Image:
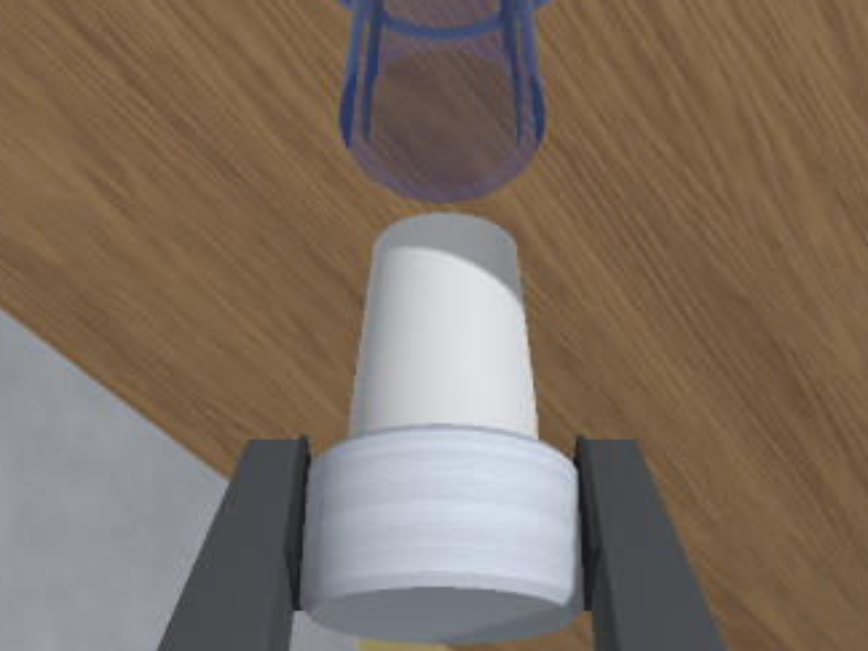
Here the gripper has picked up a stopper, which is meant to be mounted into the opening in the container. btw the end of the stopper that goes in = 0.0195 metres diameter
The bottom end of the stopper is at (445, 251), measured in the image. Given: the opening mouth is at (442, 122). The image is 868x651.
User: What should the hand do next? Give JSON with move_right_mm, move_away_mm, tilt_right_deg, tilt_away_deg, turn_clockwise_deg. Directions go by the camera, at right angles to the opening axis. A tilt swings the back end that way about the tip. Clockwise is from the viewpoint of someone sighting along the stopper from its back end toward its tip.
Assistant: {"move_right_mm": -0.4, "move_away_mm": -5.1, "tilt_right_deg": 0, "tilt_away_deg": -18, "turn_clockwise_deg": 0}
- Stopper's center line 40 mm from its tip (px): (441, 607)
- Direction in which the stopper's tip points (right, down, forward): [0.01, -0.89, 0.47]
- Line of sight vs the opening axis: 34°
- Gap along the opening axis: 19 mm
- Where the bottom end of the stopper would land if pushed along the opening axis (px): (445, 156)
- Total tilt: 18°
